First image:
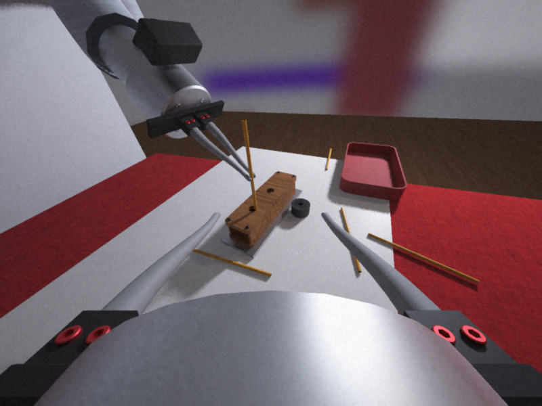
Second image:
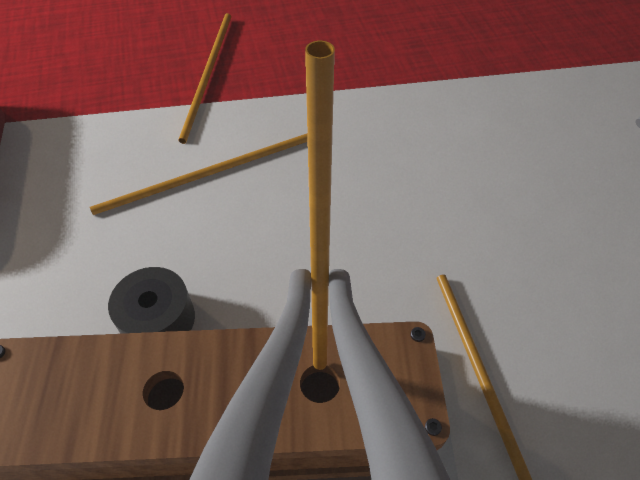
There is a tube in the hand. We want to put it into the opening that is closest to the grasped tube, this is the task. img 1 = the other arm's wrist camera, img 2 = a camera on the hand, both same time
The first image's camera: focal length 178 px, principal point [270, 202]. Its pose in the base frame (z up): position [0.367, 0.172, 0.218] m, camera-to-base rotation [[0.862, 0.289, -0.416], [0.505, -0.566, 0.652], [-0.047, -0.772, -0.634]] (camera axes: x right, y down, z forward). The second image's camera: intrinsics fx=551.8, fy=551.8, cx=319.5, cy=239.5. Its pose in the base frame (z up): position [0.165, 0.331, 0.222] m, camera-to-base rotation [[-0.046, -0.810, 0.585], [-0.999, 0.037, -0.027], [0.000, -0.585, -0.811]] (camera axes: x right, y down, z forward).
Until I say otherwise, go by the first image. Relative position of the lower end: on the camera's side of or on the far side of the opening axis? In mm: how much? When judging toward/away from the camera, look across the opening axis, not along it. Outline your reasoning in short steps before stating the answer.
The first image: lower end at [255, 208], opening at [252, 208]
The second image: lower end at [319, 363], opening at [320, 383]
Let g be the gap along the axis, d the offset away from the first image's camera, and s the offset to the right in the first image
s ≈ 4.5 mm
In the first image it looks -1.0 mm out along the axis: 0.76 g + 0.65 d - 0.01 s = -1.0
In the second image it looks 6.5 mm out along the axis: 0.36 g - 0.63 d + 0.69 s = 6.5
Solving: g = 2.3 mm, d = -4.1 mm
=> camera's side, 4.1 mm
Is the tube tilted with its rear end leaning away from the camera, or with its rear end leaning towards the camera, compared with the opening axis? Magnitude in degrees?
0°
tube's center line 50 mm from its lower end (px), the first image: [251, 180]
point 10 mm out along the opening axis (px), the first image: [251, 203]
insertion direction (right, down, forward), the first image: [0.05, 0.77, 0.63]
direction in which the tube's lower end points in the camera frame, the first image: [0.05, 0.77, 0.63]
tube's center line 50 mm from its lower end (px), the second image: [319, 287]
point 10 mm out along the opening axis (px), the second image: [320, 371]
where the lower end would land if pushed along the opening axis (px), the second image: [319, 365]
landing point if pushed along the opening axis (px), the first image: [255, 209]
